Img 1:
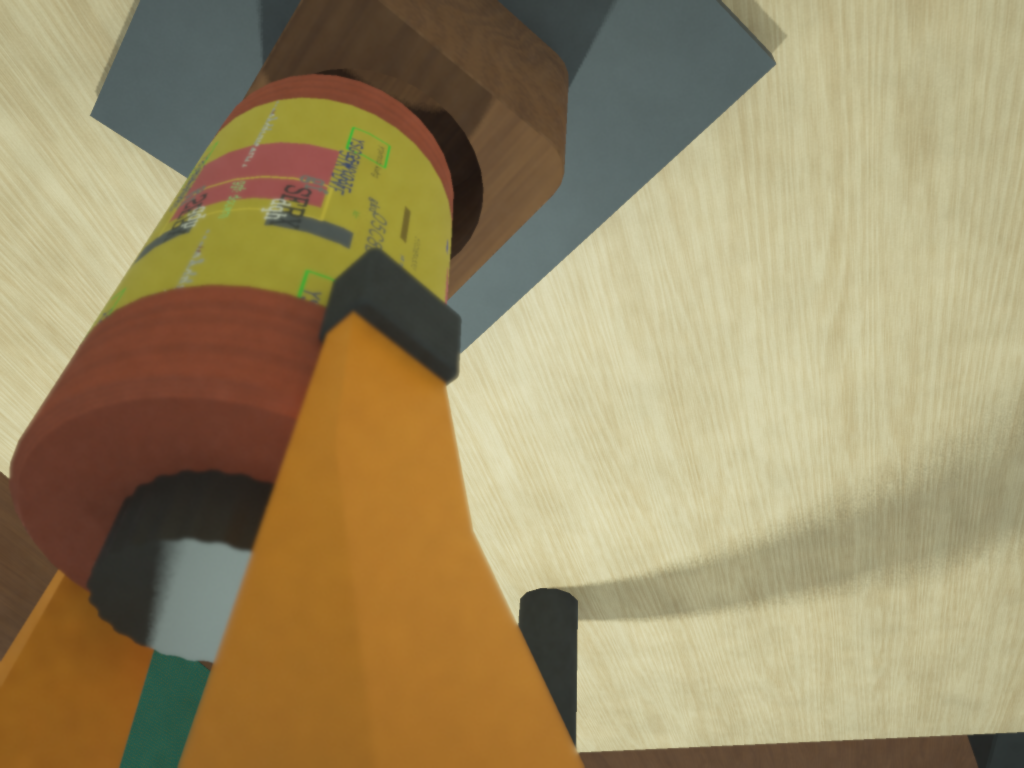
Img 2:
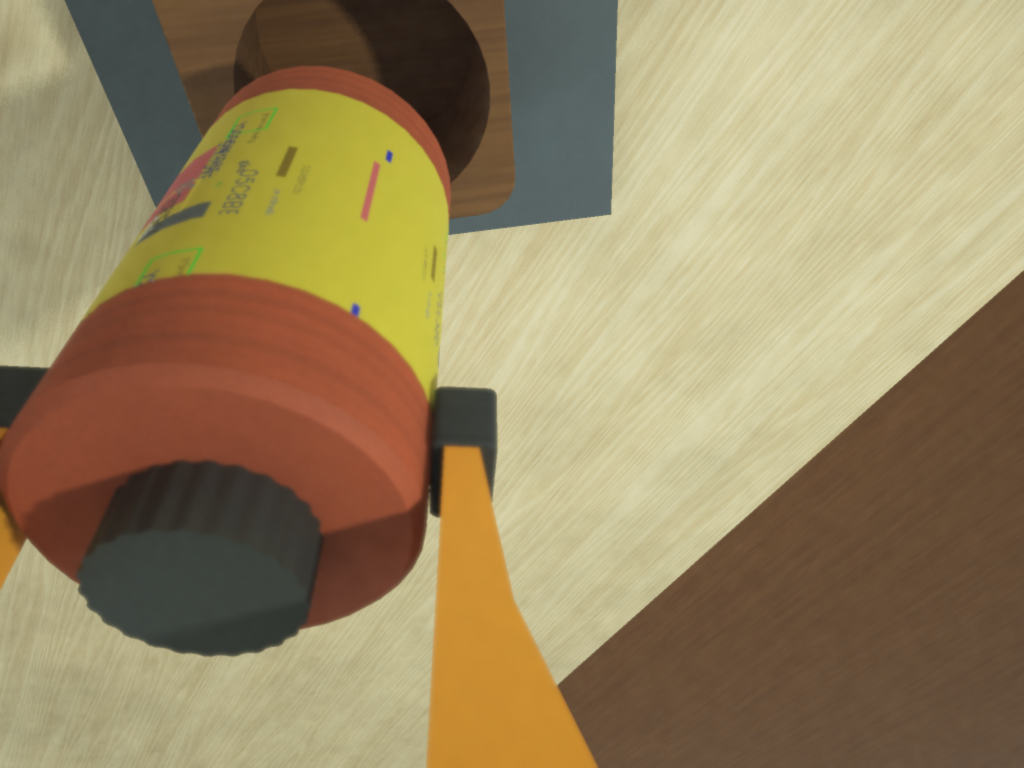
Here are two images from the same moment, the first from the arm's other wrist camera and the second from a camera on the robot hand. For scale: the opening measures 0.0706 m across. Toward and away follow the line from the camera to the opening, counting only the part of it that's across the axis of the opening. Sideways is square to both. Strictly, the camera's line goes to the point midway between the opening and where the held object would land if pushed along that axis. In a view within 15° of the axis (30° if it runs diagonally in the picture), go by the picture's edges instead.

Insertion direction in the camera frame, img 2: [-0.13, -0.68, 0.72]
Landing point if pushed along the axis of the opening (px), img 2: x=336, y=136
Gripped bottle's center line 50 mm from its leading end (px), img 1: x=301, y=300
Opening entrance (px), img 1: x=367, y=185

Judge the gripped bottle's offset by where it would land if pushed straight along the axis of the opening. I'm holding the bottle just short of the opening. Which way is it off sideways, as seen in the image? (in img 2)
Left.

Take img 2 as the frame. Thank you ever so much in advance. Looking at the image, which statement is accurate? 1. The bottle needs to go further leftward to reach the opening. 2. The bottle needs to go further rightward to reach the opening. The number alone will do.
2
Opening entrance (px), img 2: x=365, y=100
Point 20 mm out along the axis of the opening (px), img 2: x=365, y=132
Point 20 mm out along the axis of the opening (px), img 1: x=353, y=221
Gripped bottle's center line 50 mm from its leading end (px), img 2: x=296, y=292

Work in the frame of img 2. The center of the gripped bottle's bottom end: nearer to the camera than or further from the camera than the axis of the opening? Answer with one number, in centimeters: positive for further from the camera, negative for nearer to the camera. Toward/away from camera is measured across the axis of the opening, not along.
1.18
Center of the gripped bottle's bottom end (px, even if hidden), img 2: x=332, y=184
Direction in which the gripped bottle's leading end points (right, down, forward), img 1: [-0.03, -0.66, 0.75]
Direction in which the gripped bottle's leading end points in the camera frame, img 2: [-0.03, -0.66, 0.75]
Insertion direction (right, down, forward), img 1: [0.07, -0.69, 0.72]

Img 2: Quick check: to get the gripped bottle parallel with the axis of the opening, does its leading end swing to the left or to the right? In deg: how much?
Left, 6°

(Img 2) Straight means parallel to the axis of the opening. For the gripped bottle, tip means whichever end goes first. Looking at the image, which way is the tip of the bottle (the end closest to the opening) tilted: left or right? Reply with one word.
right
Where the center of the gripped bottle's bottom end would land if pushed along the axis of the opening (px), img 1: x=359, y=142
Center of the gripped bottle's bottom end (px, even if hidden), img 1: x=336, y=191

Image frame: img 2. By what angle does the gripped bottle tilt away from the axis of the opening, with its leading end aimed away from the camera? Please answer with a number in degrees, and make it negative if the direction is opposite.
1

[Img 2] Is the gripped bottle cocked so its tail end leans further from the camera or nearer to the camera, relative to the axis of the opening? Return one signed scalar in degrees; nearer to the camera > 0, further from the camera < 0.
1
